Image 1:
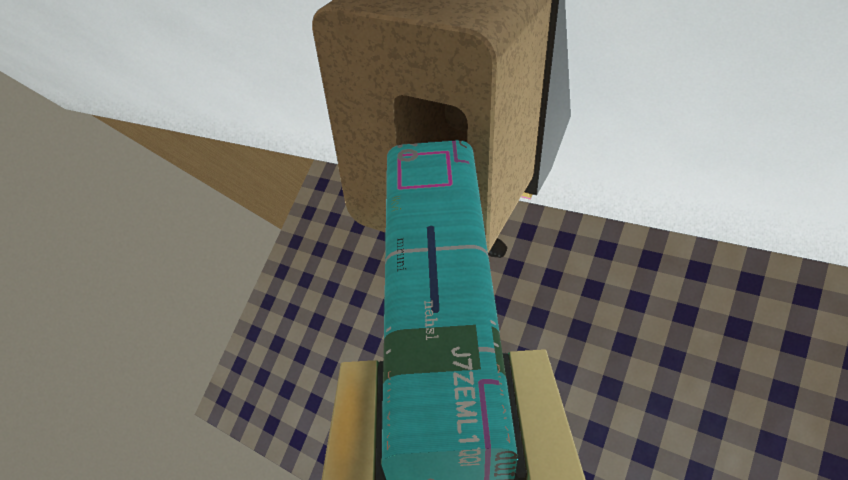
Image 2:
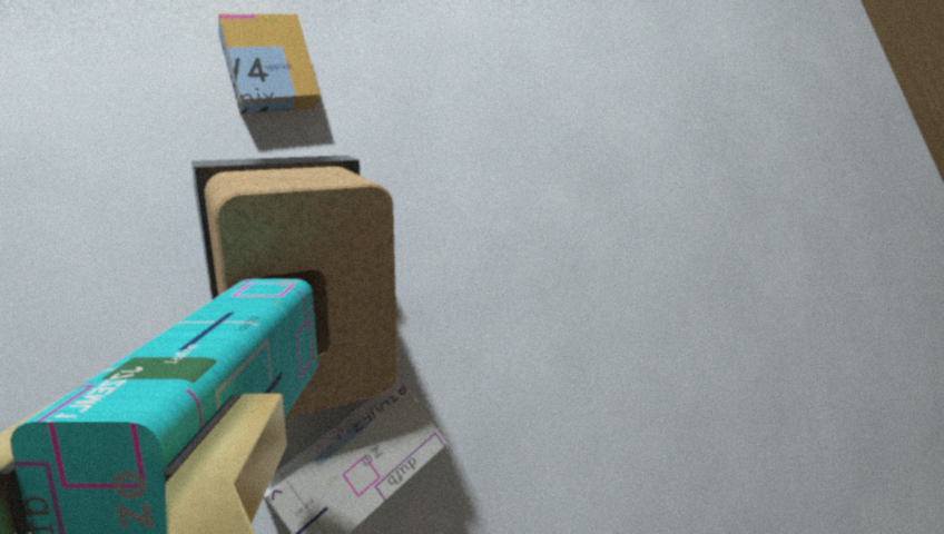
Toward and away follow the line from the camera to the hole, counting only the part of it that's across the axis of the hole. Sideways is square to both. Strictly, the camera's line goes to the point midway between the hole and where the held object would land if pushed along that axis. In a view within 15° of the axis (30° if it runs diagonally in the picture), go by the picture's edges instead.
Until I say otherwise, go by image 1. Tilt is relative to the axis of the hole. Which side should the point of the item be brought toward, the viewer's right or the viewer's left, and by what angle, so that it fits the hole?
The viewer's right, 26°
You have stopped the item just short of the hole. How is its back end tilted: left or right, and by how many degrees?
Right, 26°
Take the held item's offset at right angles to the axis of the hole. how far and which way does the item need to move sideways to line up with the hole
6.4 mm left
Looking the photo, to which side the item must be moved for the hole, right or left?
Left
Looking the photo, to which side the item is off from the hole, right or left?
Right
